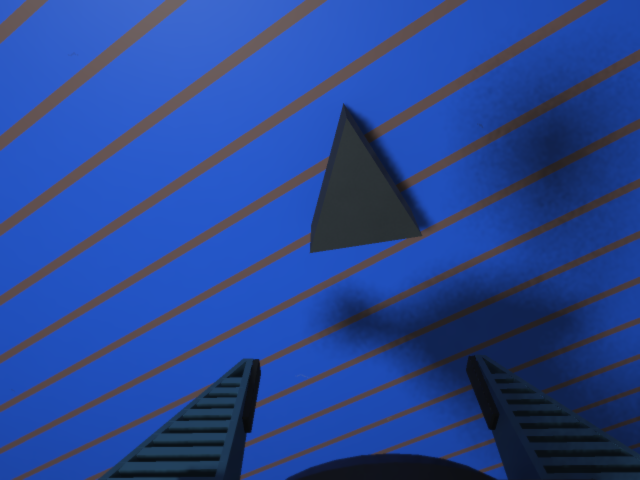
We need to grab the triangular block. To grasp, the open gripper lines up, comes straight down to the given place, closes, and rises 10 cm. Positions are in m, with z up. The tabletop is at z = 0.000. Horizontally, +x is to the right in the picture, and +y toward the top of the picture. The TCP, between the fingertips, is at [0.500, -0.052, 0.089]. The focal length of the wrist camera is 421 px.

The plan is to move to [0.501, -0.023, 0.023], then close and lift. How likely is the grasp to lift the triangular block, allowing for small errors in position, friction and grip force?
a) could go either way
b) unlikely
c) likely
c

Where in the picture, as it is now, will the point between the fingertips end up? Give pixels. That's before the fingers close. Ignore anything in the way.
[355, 191]

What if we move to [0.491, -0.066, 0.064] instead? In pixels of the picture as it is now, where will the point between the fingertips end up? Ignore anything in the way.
[333, 340]

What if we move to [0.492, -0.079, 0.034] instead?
[333, 315]

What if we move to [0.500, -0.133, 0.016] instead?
[344, 371]

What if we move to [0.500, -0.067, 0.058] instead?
[354, 331]
